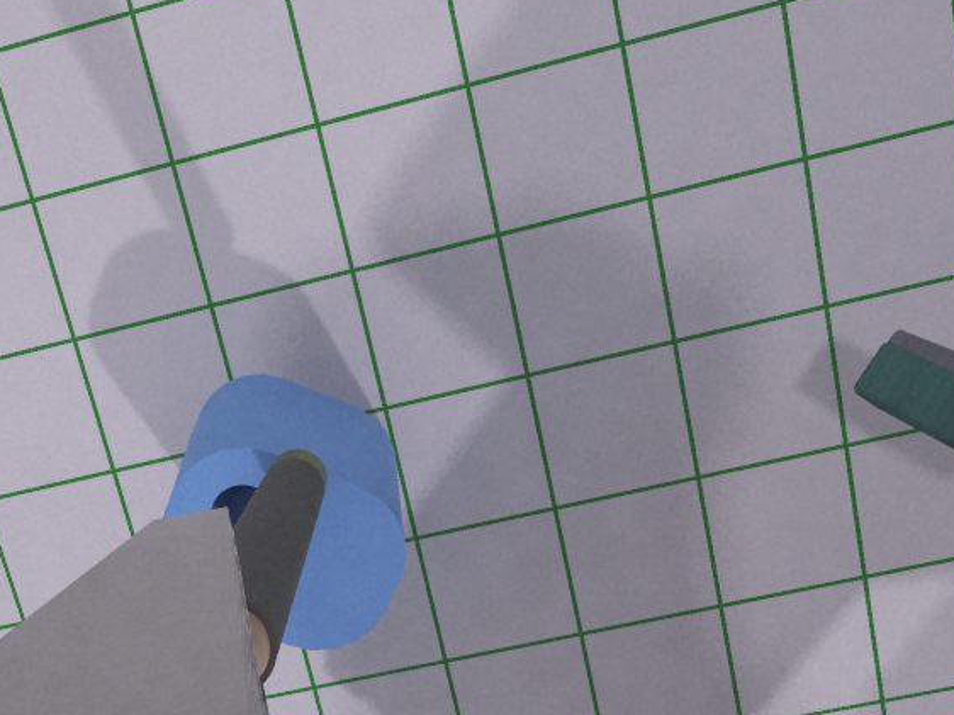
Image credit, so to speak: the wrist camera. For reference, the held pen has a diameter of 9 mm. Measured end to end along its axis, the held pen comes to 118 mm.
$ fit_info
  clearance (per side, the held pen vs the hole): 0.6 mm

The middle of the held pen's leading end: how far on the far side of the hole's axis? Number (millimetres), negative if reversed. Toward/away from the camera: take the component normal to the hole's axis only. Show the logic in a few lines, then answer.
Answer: Leading end at (298, 477), hole at (243, 516)
Gap along the axis ≈ 2.4 mm
Pushed straight in, it lands at (298, 472)
Its miss has a component of 50.5 px toward the camera
Scale that way ≈ 6.13 px/mm
Offset = 50.5 / 6.13 = 8.2 mm
=> -8.2

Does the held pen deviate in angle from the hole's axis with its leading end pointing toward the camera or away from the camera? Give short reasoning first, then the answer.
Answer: If it were straight, the held pen would be seen about 19° from end-on
It's seen about 9° from end-on
Its back end leans 19 - 9 = 10° toward the camera, so its leading end points away from the camera
=> Away

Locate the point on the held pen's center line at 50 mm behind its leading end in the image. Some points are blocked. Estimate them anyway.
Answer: (270, 540)

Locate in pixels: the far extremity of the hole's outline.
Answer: (239, 546)

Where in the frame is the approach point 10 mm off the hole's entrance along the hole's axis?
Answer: (239, 539)

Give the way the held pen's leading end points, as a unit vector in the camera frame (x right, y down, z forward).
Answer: [0.12, -0.14, 0.98]

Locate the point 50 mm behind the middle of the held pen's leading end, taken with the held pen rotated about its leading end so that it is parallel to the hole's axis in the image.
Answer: (286, 612)
